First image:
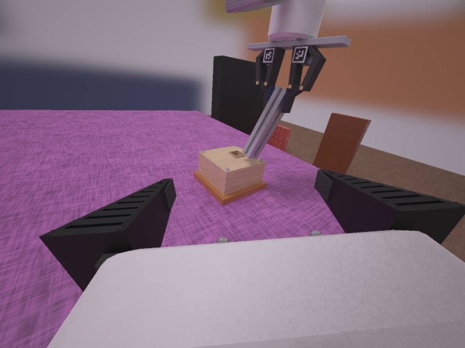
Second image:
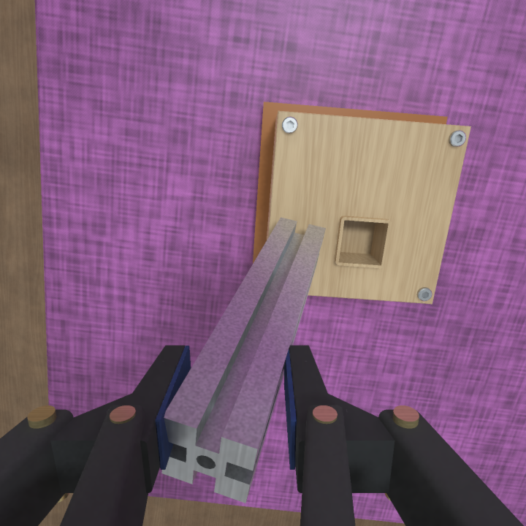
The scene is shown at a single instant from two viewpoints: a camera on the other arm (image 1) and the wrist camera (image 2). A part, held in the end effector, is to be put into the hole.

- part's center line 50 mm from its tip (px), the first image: (264, 128)
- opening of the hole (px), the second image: (363, 243)
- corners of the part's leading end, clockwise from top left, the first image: (241, 151), (250, 152), (256, 159), (248, 158)
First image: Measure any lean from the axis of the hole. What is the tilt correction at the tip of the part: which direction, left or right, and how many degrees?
Right, 19°
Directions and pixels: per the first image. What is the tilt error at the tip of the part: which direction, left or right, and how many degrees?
Left, 19°
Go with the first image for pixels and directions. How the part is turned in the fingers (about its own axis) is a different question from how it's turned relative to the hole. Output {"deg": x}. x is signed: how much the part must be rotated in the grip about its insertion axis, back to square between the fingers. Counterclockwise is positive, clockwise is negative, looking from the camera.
{"deg": 8}
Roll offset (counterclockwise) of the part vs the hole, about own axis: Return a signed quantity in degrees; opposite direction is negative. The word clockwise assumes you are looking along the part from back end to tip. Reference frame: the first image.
-6
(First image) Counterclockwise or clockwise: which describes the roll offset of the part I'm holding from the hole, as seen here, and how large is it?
Clockwise, 6°.
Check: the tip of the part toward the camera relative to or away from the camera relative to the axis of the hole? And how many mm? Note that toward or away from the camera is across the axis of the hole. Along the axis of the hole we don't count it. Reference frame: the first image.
toward, 22.1 mm
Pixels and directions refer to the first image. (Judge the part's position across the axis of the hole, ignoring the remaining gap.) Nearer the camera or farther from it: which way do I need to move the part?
Farther from it.
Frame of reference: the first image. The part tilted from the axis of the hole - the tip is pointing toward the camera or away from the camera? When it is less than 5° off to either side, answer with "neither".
neither
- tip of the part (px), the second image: (298, 242)
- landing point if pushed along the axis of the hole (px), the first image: (248, 159)
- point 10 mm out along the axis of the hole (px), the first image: (237, 147)
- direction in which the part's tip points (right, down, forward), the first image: [-0.42, 0.78, 0.47]
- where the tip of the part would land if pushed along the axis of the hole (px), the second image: (297, 238)
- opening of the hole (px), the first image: (237, 153)
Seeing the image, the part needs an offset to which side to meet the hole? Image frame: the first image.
The left
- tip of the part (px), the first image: (249, 155)
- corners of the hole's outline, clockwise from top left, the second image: (344, 220), (388, 223), (381, 265), (338, 262)
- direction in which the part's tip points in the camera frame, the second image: [0.25, -0.48, 0.84]
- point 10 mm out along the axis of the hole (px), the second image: (368, 248)
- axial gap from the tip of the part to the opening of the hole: 8.0 mm
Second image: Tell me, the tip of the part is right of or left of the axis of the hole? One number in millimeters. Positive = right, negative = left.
-30.6
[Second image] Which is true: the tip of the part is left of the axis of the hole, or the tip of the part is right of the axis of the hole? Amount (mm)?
left, 30.6 mm
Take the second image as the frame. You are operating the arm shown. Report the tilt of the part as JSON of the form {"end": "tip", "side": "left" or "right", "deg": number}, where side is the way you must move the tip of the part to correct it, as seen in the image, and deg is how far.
{"end": "tip", "side": "left", "deg": 15}
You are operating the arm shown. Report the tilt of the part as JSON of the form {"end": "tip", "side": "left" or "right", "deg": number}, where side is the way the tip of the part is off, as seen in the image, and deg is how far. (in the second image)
{"end": "tip", "side": "right", "deg": 15}
